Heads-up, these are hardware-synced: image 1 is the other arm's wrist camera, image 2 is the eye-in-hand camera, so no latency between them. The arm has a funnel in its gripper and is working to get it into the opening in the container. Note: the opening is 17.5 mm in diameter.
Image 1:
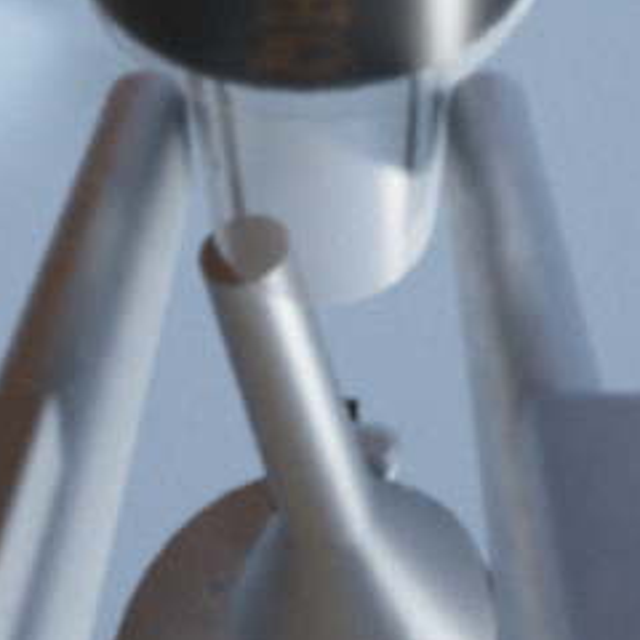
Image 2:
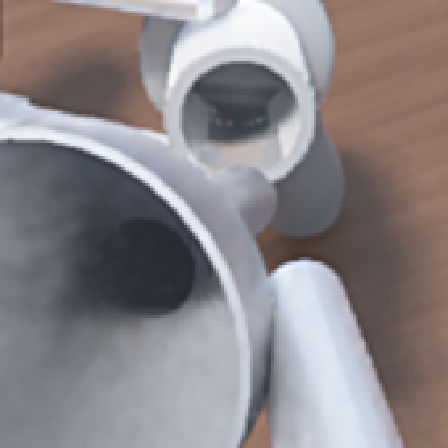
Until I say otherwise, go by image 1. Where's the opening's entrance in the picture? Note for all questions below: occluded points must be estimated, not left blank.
[322, 203]
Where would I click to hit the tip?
[243, 249]
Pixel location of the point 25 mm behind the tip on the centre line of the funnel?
[292, 398]
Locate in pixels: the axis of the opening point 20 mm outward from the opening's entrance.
[326, 298]
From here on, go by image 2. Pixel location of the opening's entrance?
[240, 119]
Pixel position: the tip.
[241, 199]
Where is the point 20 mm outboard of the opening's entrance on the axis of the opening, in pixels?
[242, 163]
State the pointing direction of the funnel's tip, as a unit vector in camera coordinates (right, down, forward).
[0.31, -0.09, 0.95]
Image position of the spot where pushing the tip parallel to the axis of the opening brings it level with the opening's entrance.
[240, 174]
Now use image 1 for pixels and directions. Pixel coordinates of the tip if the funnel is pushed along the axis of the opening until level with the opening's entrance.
[236, 197]
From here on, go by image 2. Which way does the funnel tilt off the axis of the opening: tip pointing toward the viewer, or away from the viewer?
away
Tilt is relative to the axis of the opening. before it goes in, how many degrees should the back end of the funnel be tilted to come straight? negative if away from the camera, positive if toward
-12°
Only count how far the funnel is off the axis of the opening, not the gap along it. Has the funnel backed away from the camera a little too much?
Yes
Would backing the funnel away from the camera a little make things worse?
Yes
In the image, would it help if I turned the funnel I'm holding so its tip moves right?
No
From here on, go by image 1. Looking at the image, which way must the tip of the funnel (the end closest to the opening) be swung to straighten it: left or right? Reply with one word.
right
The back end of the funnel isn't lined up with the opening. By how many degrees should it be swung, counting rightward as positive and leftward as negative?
-8°
